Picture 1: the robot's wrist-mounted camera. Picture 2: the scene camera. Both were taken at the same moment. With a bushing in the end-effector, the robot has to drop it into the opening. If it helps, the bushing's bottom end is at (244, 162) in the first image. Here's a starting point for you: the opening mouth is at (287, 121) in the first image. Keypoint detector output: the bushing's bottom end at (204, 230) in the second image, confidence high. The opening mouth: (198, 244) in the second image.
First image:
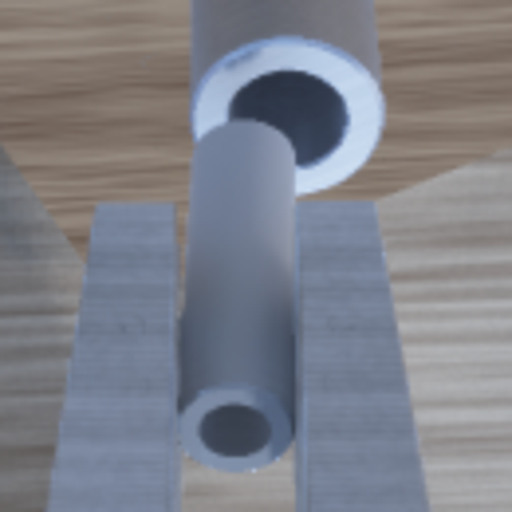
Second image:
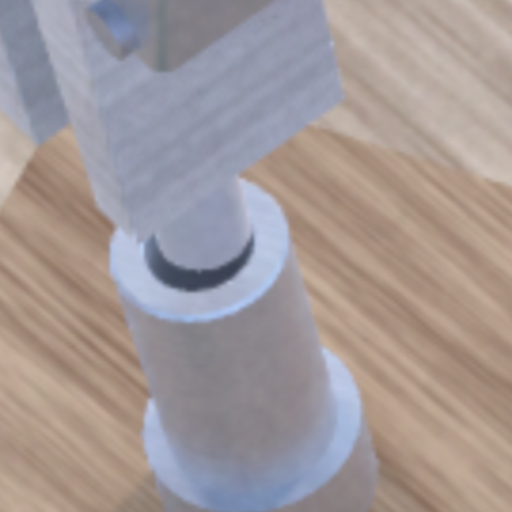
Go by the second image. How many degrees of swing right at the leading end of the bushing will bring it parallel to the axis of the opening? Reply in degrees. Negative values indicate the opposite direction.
1

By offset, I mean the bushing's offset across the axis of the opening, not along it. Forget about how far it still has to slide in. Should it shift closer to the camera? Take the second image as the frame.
No

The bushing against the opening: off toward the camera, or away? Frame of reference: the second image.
toward the camera
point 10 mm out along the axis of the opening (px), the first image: (290, 199)
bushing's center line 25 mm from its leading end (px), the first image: (236, 384)
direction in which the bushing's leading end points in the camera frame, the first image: [0.00, -0.60, 0.80]
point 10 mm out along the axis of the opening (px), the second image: (177, 174)
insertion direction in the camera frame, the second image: [0.05, 0.54, 0.84]
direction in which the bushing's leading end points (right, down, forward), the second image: [0.03, 0.52, 0.85]
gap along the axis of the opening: 6.1 mm
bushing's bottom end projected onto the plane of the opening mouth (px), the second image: (216, 272)
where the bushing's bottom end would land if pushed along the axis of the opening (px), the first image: (243, 115)
